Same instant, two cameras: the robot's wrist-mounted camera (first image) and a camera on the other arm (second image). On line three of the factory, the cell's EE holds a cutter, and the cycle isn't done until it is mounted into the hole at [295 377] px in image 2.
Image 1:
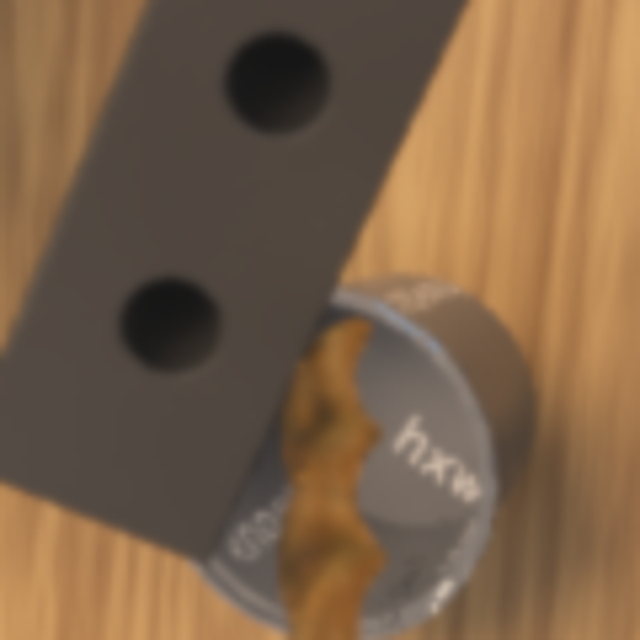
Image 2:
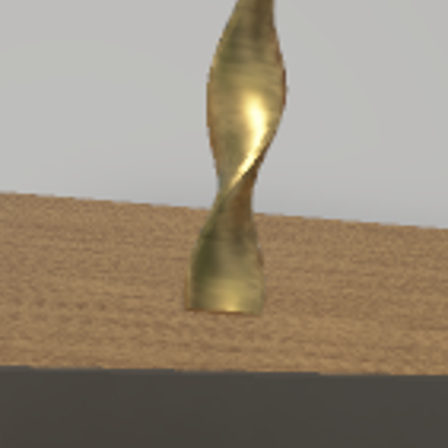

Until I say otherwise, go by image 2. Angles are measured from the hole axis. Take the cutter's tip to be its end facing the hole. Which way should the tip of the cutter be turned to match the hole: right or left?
Right
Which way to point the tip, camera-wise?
Away from the camera.
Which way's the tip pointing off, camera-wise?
Toward the camera.
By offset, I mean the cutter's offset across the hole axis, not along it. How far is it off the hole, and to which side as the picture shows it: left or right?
6.1 mm to the left
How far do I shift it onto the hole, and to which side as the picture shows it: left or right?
6.1 mm to the right
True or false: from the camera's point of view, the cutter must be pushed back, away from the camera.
False
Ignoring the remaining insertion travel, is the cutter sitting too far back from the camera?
Yes.
